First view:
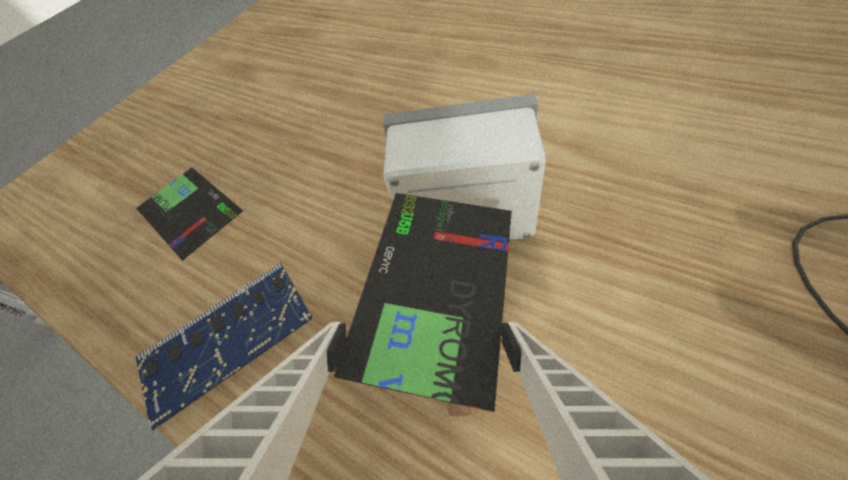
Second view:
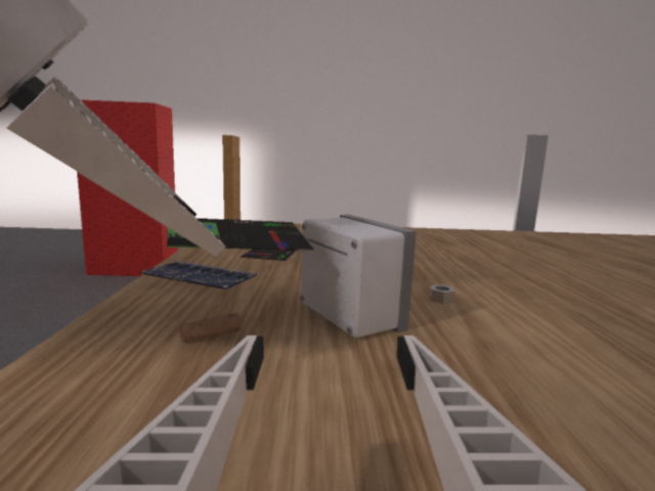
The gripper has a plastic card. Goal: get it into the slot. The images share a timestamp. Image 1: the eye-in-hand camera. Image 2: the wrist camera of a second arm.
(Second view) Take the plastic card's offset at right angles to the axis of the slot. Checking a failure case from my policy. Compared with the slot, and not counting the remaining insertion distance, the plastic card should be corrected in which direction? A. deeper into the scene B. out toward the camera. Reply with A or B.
B
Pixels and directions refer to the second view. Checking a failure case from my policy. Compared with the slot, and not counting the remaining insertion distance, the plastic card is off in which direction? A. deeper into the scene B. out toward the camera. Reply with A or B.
A
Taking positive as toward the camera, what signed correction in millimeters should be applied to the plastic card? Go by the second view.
+1.5 mm
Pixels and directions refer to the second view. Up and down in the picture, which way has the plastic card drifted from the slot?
Up
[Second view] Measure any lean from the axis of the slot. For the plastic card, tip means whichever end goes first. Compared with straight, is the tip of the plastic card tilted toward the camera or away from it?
The tip is tilted 9.5° toward the camera.
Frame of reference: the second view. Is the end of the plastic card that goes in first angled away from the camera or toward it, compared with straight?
toward
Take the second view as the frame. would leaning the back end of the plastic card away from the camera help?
no
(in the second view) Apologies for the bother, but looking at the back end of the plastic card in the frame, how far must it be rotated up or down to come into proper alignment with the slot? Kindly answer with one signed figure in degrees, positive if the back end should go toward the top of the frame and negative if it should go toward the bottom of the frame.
-6.2°
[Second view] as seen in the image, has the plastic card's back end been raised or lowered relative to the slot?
it's been raised.
